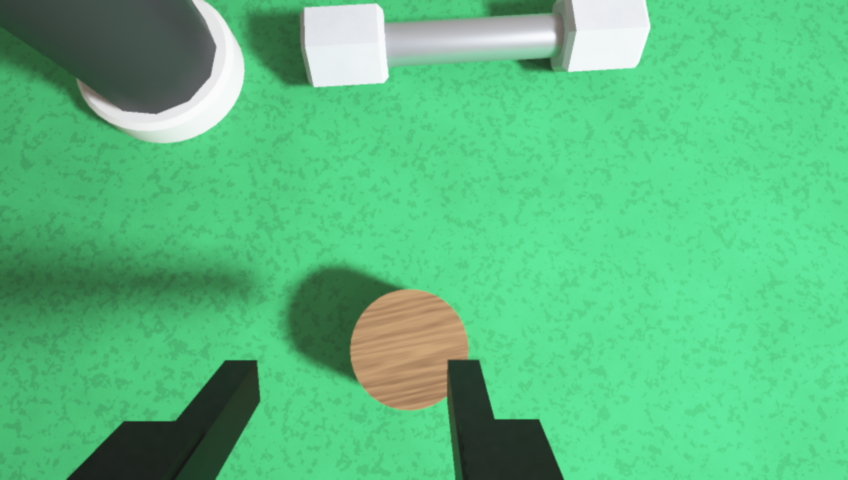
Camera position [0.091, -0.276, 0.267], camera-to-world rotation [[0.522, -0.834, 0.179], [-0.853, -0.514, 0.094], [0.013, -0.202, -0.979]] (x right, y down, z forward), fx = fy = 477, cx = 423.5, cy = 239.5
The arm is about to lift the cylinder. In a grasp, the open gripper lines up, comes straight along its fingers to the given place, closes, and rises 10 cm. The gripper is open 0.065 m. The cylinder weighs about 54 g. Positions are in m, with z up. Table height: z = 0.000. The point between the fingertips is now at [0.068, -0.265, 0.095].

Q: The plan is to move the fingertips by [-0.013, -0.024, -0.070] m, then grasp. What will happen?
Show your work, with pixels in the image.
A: Open fingertips: [331, 418] and [466, 417]
Their height above the table: 0.025 m
Way in: clear.
The fingers overlap it by 0.004 m from their tips.
They only catch its edge, so the first finger pushes it aside.
Answer: A finger catches its edge, and pushes it aside.
